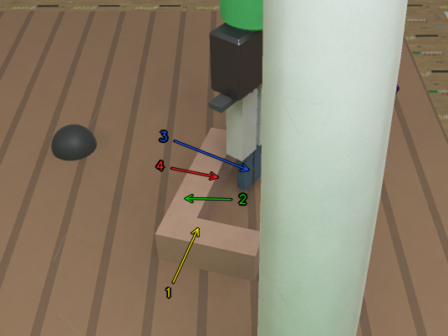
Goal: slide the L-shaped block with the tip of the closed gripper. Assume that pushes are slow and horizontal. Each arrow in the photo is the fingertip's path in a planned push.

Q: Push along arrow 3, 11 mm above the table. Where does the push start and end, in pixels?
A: From (174, 140) to (247, 169)

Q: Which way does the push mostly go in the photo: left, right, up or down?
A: right

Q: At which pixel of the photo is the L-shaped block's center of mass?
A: (207, 206)

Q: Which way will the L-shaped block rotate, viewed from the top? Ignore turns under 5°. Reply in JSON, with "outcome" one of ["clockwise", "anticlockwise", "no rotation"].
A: {"outcome": "clockwise"}
